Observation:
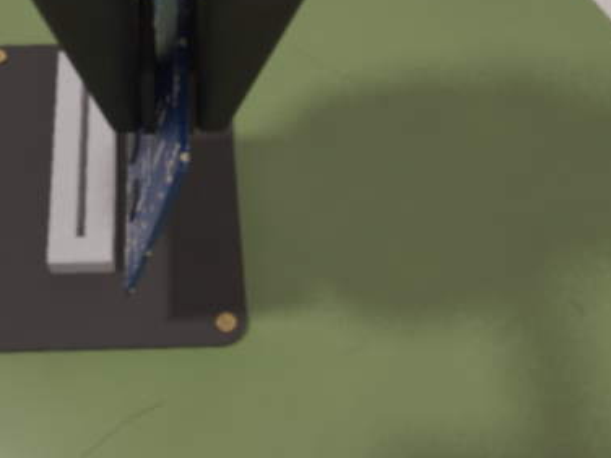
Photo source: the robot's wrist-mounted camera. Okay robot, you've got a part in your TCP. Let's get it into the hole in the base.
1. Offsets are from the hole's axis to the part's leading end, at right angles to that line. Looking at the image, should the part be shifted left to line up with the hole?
Yes
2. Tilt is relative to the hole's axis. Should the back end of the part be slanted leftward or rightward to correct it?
It should be slanted leftward.
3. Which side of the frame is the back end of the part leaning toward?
Right
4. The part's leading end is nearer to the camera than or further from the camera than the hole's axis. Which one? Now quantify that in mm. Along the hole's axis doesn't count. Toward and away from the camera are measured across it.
24.3 mm nearer
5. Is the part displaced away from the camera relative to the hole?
No
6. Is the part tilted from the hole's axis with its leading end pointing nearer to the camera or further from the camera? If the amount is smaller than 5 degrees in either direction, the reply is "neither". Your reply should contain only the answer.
neither
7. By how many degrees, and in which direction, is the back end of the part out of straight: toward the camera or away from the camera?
3°, toward the camera
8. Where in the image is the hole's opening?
(83, 147)
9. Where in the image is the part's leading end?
(131, 190)
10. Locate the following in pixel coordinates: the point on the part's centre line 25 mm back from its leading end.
(148, 133)
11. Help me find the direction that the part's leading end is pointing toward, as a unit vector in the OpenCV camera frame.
[-0.19, 0.42, 0.89]
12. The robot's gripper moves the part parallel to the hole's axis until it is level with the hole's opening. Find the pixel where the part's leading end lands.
(134, 221)
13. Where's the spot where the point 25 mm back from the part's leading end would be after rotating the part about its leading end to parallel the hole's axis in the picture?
(124, 130)
